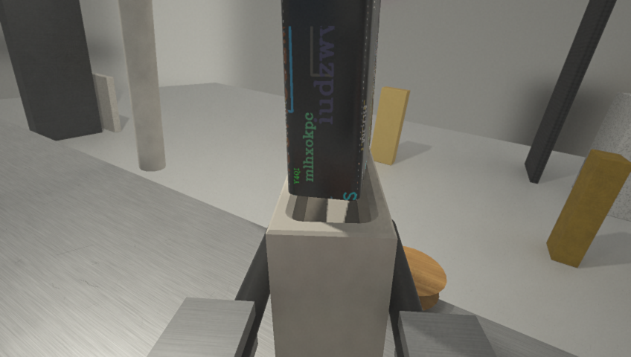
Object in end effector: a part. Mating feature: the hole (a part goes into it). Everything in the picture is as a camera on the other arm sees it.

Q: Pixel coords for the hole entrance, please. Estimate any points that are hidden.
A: (332, 171)
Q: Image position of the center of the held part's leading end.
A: (338, 159)
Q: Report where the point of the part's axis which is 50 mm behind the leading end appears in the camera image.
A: (342, 18)
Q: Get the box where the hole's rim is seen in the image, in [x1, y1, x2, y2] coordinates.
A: [290, 143, 373, 220]
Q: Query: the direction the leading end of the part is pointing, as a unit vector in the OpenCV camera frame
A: [0.00, 0.92, 0.40]
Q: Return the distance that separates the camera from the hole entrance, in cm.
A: 12.5 cm
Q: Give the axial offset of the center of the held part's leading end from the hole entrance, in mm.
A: 4.5 mm
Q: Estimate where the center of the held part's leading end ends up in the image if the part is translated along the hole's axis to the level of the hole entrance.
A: (338, 169)
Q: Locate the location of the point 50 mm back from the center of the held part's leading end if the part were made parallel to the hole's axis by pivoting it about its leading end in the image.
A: (342, 18)
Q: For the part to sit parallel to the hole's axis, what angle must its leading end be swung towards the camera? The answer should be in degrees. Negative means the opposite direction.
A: -1
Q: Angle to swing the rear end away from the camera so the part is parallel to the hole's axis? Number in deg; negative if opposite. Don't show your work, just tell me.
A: -1
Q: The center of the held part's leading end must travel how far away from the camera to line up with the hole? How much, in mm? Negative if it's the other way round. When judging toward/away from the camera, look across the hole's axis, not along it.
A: -2.2
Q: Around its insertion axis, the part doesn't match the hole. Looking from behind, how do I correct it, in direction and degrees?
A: Counter-clockwise by 8°
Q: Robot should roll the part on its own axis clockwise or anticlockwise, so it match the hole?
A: anticlockwise
